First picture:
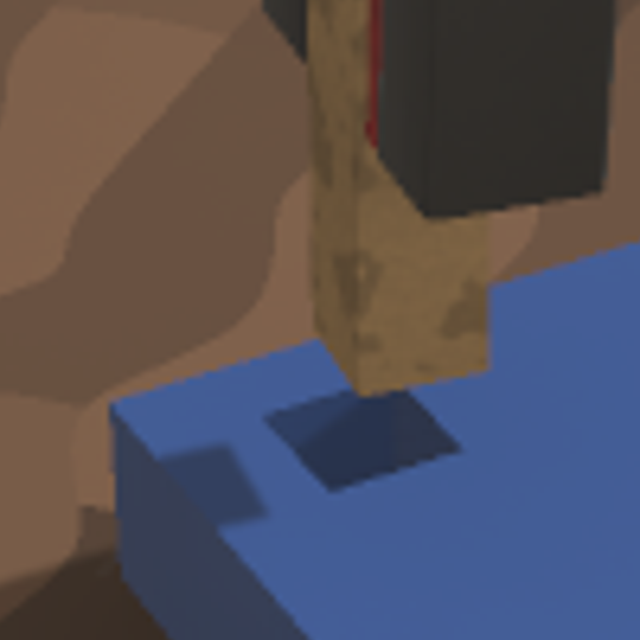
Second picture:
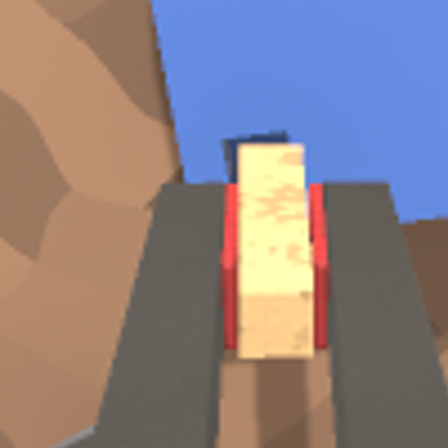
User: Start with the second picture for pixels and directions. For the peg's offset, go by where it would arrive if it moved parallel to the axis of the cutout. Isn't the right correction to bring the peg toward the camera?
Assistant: No
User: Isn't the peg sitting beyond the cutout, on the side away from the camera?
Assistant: No
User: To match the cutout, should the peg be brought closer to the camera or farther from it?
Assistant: Farther
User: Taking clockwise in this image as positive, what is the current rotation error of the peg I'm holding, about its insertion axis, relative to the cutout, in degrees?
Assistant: +7.7°
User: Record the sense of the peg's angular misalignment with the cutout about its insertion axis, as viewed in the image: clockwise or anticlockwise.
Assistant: clockwise
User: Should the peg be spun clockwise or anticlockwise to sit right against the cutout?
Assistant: anticlockwise
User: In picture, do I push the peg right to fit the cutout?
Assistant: No
